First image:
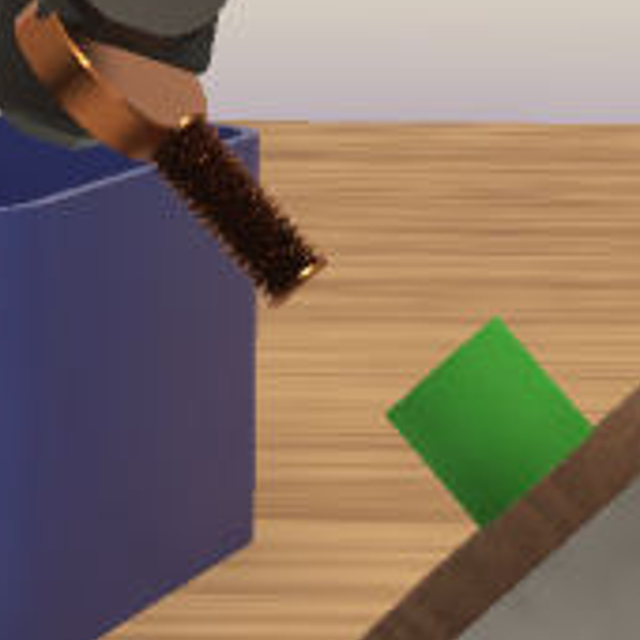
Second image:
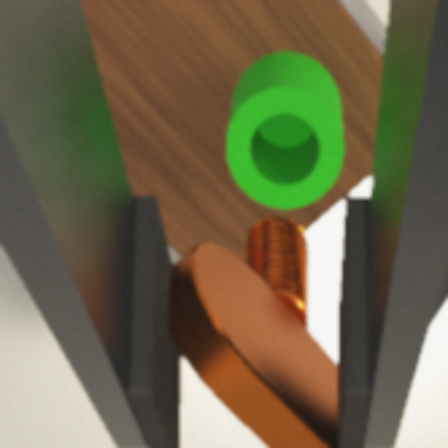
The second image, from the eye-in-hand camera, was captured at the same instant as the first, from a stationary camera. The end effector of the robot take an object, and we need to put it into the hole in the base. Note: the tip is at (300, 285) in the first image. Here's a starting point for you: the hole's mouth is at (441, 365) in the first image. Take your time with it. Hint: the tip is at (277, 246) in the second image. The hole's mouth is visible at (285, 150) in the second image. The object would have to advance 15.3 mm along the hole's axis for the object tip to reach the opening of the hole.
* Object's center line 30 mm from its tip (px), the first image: (110, 63)
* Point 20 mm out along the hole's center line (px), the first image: (313, 216)
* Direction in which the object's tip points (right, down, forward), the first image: [0.66, 0.74, -0.13]
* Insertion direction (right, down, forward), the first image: [0.66, 0.74, -0.13]
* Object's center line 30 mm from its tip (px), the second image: (271, 369)
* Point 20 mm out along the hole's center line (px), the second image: (282, 212)
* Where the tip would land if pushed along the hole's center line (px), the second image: (279, 197)
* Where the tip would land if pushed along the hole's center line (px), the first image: (399, 401)
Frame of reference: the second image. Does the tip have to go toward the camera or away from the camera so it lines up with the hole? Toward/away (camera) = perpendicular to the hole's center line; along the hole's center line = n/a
Toward
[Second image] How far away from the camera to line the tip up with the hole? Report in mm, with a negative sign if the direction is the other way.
-6
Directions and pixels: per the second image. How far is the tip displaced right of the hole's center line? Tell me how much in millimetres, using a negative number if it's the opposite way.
0
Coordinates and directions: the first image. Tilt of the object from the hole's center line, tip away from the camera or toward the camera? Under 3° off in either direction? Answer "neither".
neither
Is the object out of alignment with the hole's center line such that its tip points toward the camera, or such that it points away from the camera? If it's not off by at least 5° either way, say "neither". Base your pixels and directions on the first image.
neither
